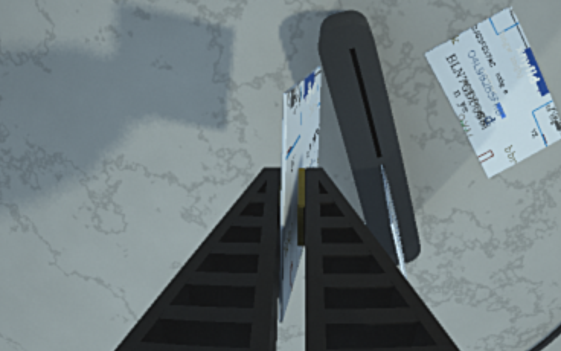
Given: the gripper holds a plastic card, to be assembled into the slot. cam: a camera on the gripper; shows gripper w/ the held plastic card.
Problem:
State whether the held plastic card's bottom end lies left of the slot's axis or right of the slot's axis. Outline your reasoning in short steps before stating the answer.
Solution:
Leading end at [317, 137], slot at [366, 105]
Gap along the axis ≈ 46.8 mm
Pushed straight in, it lands at [320, 96]
Its miss has a component of 45.6 px left
Scale that way ≈ 2.16 px/mm
Offset = 45.6 / 2.16 = 21.1 mm
Answer: Left
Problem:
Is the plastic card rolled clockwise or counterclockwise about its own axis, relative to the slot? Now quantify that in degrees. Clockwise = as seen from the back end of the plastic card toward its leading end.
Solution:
17° clockwise
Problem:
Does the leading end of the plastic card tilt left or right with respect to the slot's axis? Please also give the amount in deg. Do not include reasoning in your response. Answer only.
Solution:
3° right
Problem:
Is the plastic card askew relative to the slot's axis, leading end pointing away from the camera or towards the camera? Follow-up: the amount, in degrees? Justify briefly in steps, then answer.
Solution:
Leading end at [317, 137]
50 mm back along its center line: [301, 173]
If it were straight, that would be at [312, 205]
The difference has a component of 31.1 px towards the camera
At about 3.05 px/mm, that's 31.1 / 3.05 = 10.2 mm
Its back end leans asin(10.2 / 50) = 12° that way, so its leading end points away from the camera
Answer: 12° away
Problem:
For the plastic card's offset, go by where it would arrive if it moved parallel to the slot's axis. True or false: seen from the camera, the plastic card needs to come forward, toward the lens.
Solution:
False
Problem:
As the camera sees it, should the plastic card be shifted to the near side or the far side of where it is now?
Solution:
the far side
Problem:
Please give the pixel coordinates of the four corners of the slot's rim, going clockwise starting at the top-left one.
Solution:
[349, 49], [354, 47], [382, 156], [377, 158]
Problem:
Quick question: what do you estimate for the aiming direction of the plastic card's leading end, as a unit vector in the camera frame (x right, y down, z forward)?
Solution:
[0.13, -0.22, 0.97]
